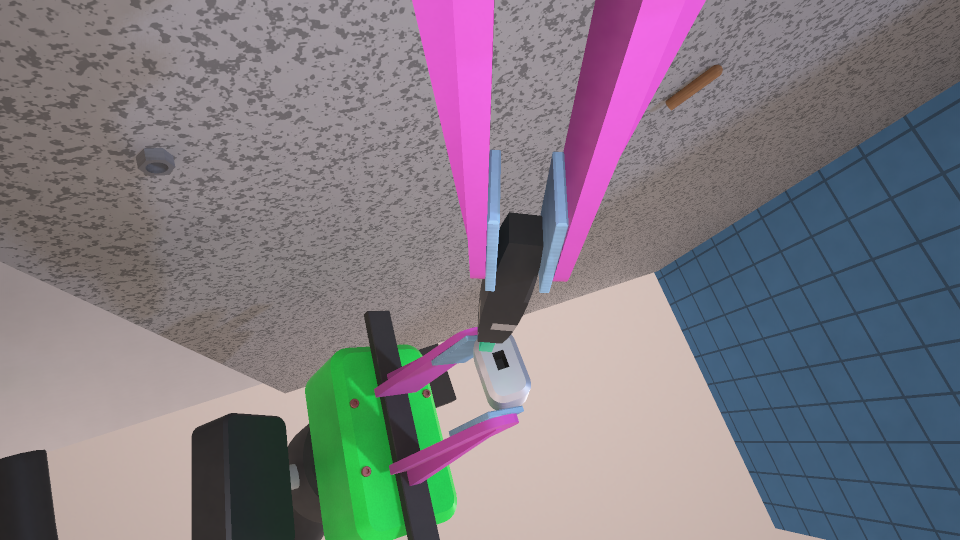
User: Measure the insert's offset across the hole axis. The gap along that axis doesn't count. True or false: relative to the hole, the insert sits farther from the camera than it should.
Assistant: False
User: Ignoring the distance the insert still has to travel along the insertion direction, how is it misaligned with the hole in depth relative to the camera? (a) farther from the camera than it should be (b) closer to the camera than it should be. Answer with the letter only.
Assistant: b
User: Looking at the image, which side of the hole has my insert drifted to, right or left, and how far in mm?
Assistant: Left, 6.3 mm
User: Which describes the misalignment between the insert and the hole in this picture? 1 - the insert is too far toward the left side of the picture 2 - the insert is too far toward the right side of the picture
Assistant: 1
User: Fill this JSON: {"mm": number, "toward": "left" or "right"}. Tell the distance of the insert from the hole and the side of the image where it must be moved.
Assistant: {"mm": 6.3, "toward": "right"}
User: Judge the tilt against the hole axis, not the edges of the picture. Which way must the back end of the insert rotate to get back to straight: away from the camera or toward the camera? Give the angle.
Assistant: Toward the camera, 3°
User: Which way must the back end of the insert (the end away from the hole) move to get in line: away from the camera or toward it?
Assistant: Toward it
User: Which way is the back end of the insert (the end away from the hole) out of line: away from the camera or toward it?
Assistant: Away from the camera
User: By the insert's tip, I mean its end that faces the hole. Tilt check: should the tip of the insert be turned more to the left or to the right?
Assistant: right
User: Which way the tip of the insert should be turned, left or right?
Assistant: It should be turned to the right.
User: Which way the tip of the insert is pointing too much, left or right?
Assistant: It points too much to the left.
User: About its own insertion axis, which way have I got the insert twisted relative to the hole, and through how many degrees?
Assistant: Clockwise, through 21 degrees.
